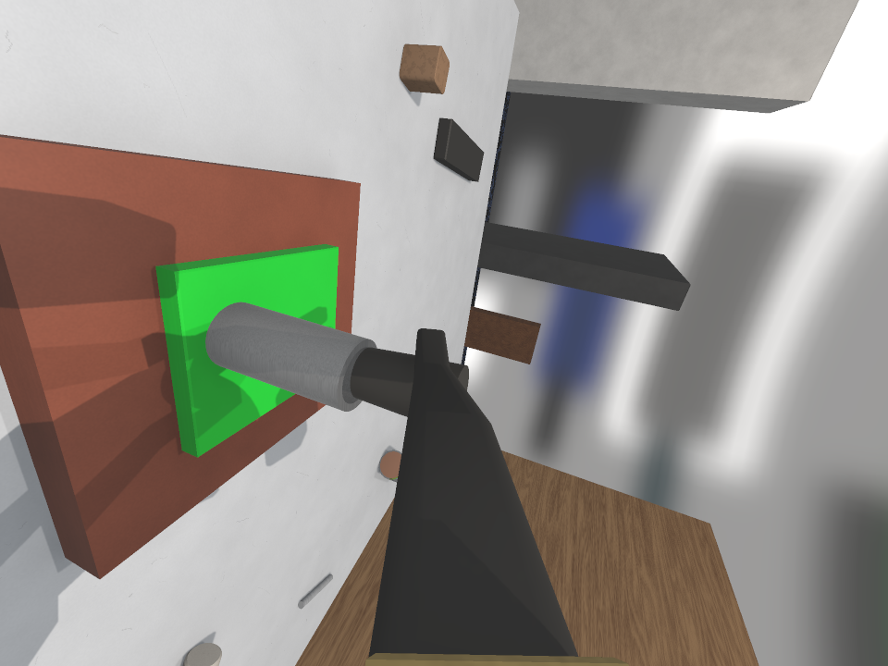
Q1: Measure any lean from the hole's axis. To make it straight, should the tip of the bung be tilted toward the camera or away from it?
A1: The tip should be tilted 2° toward the camera.
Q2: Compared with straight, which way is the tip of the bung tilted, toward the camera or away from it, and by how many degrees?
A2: Away from the camera, 2°
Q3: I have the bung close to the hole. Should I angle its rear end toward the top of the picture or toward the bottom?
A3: Bottom
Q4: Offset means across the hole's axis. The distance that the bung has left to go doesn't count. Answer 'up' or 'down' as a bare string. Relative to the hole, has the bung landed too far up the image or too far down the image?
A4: up
